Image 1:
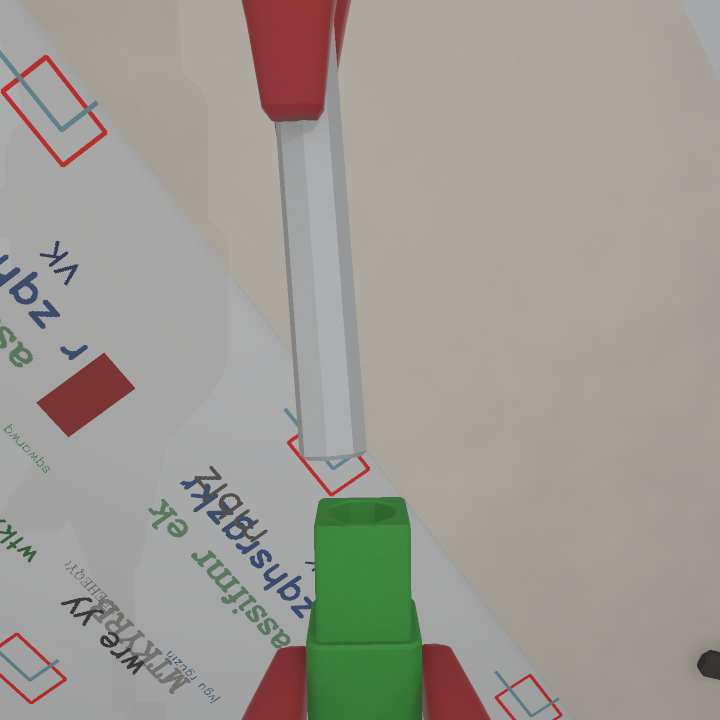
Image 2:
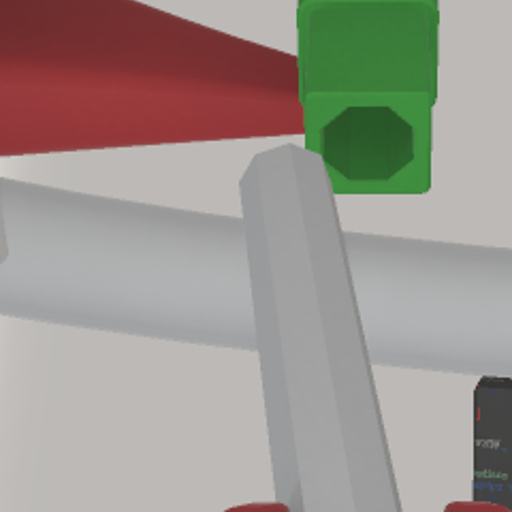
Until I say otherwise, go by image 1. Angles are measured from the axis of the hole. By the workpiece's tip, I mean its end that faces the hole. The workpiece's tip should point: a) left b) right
a
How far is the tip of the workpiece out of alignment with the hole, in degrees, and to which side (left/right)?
3 degrees, right
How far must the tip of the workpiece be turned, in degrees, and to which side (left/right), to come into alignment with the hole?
3 degrees, left
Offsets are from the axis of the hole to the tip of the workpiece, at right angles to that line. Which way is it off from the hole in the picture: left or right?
Left
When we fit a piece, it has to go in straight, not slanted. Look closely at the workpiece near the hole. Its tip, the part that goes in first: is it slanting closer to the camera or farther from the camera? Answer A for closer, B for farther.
A
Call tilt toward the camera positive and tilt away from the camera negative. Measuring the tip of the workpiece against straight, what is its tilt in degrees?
+9°
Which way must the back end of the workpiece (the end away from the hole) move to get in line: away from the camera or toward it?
Toward it
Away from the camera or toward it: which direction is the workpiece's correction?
Away from the camera.
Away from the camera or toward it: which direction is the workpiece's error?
Toward the camera.
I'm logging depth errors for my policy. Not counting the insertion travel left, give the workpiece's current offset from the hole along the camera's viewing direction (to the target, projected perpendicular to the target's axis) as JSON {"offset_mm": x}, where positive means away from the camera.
{"offset_mm": -8.5}
